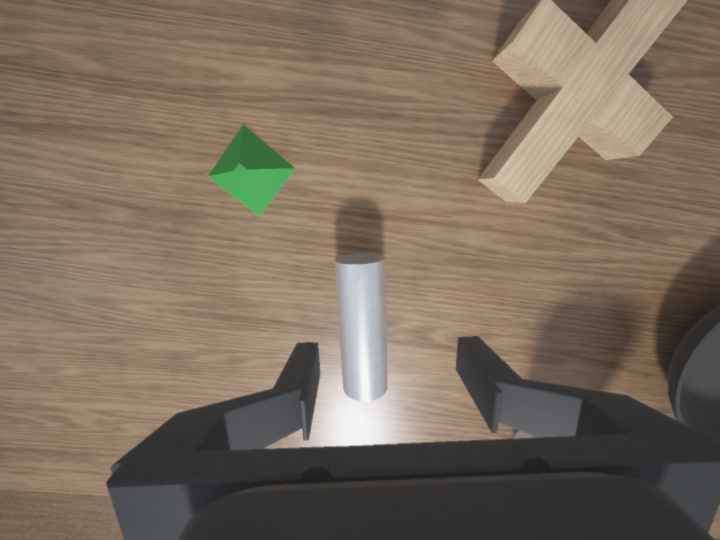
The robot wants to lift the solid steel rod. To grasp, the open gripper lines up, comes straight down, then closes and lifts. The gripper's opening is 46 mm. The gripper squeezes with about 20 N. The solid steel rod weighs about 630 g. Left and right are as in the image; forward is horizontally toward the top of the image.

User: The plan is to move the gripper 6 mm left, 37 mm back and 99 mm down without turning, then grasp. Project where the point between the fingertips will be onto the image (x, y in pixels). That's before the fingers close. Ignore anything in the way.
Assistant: (362, 326)

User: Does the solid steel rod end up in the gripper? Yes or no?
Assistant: Yes

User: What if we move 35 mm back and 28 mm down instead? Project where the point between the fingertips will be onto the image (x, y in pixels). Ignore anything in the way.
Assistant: (379, 391)

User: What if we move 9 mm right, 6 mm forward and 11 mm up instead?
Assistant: (424, 358)

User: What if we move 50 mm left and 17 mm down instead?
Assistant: (254, 333)

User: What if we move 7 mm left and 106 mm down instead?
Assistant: (360, 272)
